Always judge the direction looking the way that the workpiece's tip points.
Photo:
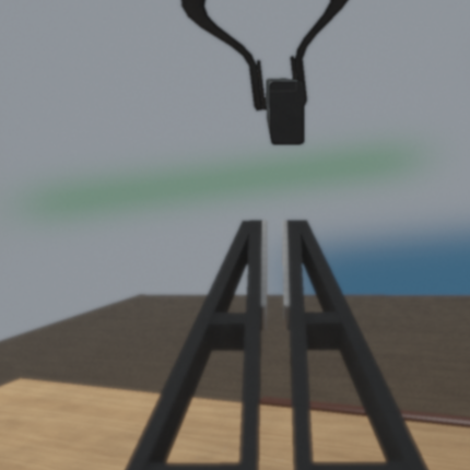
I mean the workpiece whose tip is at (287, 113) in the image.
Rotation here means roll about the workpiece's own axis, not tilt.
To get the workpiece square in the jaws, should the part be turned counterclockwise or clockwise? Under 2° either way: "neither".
Clockwise
